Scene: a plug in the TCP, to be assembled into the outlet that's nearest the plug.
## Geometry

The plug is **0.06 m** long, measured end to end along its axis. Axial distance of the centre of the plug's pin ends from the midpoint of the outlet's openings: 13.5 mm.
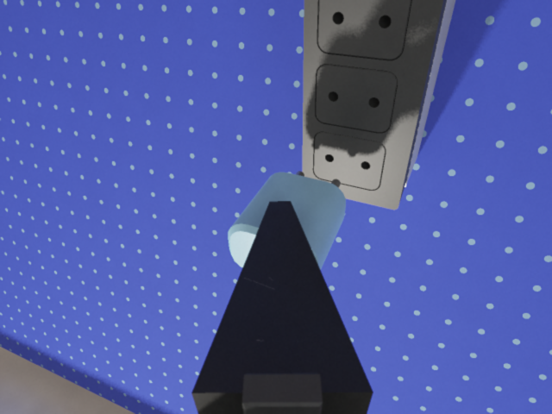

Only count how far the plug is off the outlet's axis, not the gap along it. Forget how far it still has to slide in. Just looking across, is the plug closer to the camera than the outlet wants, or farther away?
farther away
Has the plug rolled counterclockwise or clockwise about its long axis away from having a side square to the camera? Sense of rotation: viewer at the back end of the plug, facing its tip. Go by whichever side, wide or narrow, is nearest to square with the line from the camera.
Counterclockwise
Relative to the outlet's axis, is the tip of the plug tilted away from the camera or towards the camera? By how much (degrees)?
Away, 1.5°
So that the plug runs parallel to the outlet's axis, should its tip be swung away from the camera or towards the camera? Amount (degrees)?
Towards, 1.5°
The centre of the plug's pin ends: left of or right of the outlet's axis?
Left
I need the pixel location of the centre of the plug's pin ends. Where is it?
(318, 178)
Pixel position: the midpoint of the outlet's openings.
(347, 161)
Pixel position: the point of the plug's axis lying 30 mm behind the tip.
(297, 213)
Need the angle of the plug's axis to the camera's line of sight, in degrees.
37.8°
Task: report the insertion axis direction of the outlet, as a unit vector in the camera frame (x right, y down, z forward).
[0.41, -0.60, 0.69]
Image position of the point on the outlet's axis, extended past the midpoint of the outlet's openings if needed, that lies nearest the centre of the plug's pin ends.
(339, 176)
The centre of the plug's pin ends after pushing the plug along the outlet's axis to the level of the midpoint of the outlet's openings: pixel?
(326, 164)
